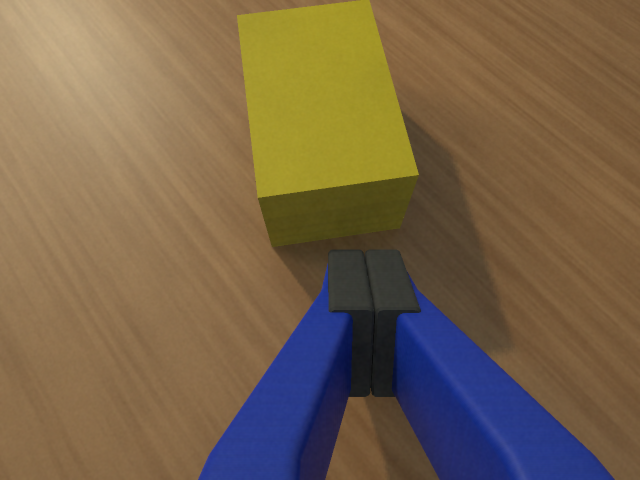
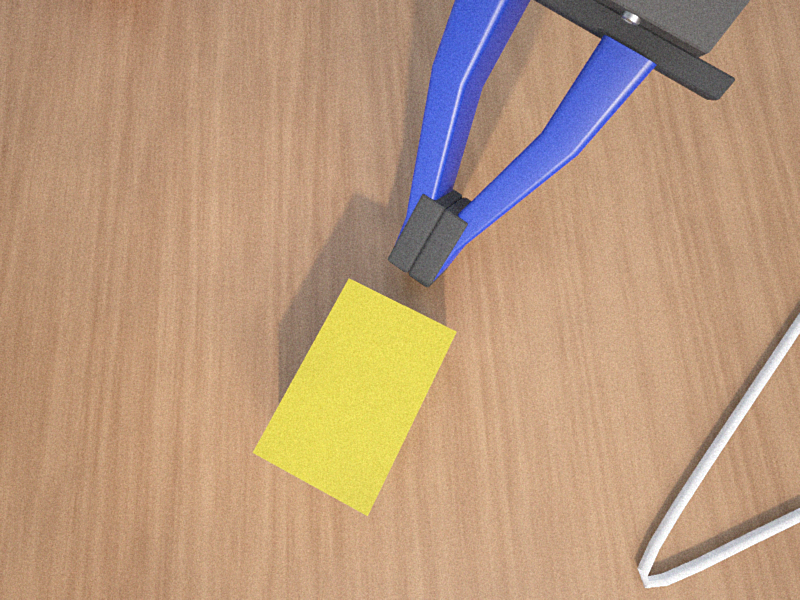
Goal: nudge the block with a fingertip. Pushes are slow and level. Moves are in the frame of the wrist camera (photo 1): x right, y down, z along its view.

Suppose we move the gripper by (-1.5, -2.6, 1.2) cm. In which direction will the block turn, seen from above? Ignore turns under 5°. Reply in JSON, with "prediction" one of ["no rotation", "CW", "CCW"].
{"prediction": "CW"}

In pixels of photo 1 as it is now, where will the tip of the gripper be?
(309, 196)

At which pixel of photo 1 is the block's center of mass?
(320, 124)
